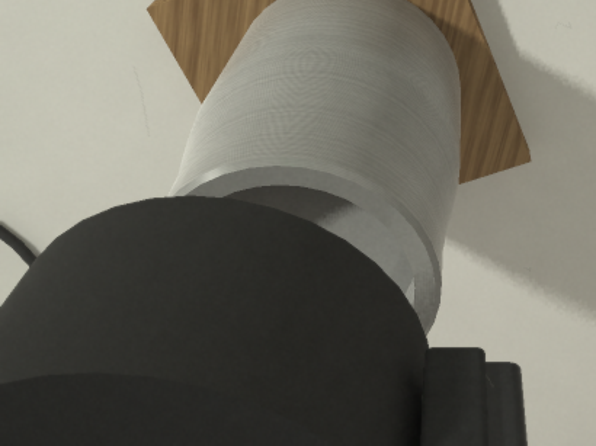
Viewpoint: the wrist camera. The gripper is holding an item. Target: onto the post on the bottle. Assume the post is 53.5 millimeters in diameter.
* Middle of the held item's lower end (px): x=226, y=363
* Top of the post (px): x=291, y=288
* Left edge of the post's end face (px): x=148, y=250
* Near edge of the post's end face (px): x=329, y=173
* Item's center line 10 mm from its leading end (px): x=205, y=421
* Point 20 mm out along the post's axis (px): x=268, y=372
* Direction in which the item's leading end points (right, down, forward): [0.02, -0.48, 0.88]
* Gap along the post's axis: 28.8 mm
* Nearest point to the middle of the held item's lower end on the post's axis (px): x=256, y=416
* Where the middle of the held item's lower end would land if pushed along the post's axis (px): x=268, y=241
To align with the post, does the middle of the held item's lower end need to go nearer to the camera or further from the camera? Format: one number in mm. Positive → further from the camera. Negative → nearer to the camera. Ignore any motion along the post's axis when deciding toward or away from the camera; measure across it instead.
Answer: 8.8
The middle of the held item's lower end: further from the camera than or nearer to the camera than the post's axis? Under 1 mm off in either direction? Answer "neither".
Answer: Nearer
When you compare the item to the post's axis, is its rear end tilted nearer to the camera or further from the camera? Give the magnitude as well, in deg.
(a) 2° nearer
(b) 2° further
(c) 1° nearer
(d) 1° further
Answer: b
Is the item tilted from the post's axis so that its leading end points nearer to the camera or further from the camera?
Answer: Nearer
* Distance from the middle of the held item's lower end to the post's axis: 10.9 mm
